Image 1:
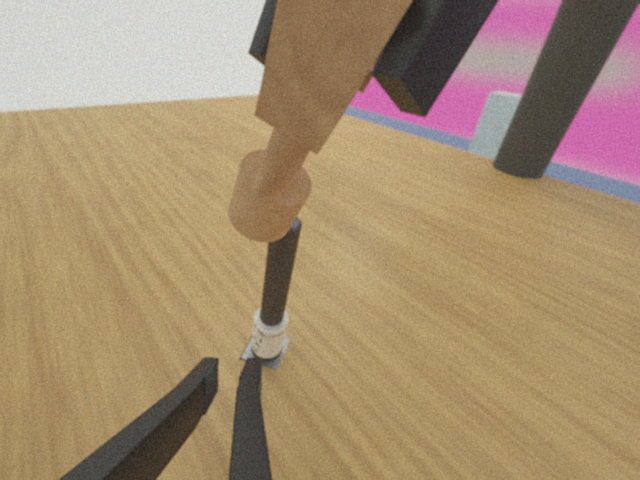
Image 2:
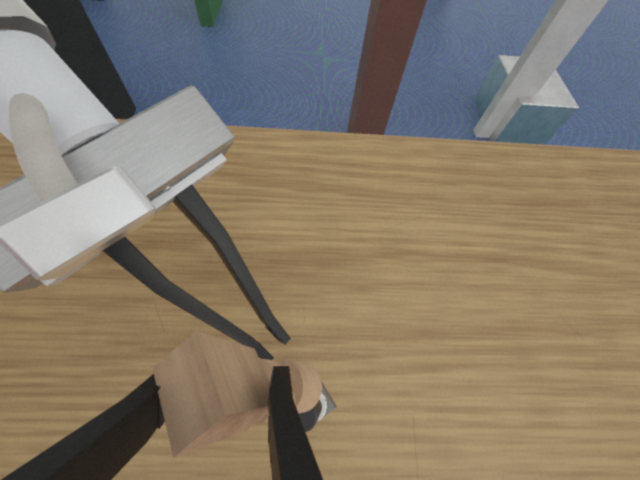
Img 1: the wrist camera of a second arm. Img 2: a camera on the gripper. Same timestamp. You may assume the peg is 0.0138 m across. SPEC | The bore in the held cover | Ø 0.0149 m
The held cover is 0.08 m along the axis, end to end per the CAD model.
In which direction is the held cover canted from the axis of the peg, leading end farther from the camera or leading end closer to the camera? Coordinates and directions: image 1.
farther
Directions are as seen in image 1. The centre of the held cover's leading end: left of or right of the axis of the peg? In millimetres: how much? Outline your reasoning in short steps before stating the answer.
Leading end at (260, 216), peg at (286, 219)
Gap along the axis ≈ 7.1 mm
Pushed straight on, it lands at (259, 230)
Its miss has a component of 26.3 px left
Scale that way ≈ 2.43 px/mm
Offset = 26.3 / 2.43 = 10.8 mm
=> left, 10.8 mm
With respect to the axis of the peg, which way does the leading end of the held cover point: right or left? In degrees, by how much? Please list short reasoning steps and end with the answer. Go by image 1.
Leading end at (260, 216)
50 mm back along its center line: (310, 100)
If it were straight, that would be at (273, 68)
The difference has a component of 41.2 px right
At about 3.82 px/mm, that's 41.2 / 3.82 = 10.8 mm
Its back end leans asin(10.8 / 50) = 12° that way, so its leading end points left
=> left, 12°
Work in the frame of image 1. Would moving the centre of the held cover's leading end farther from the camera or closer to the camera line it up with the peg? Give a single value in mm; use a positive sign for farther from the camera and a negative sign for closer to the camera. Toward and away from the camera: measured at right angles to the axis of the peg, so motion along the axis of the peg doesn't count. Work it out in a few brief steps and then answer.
Leading end at (260, 216), peg at (286, 219)
Gap along the axis ≈ 7.1 mm
Pushed straight on, it lands at (259, 230)
Its miss has a component of 14.3 px closer to the camera
Scale that way ≈ 1.4 px/mm
Offset = 14.3 / 1.4 = 10.2 mm
=> 10.2
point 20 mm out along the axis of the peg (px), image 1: (293, 178)
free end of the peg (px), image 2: (304, 417)
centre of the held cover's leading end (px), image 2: (301, 386)
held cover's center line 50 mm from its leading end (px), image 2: (244, 387)
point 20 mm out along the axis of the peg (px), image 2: (300, 421)
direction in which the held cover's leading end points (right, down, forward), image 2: [0.40, 0.39, 0.83]
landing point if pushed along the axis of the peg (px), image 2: (302, 386)
